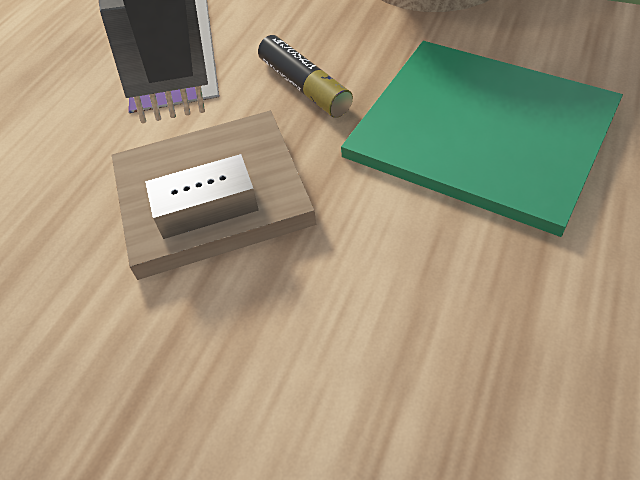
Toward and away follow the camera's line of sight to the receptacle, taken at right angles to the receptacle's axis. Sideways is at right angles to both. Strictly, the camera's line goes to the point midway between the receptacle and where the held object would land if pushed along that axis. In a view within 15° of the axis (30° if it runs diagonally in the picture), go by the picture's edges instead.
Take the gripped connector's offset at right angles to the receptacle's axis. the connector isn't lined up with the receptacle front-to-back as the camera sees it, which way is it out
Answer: forward, toward the camera
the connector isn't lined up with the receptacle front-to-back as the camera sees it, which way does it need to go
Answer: back, away from the camera
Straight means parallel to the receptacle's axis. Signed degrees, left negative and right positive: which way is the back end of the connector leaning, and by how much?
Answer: +6°
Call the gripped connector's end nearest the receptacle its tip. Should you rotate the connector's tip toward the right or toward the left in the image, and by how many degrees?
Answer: Toward the right, 6°
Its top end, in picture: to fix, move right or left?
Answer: left
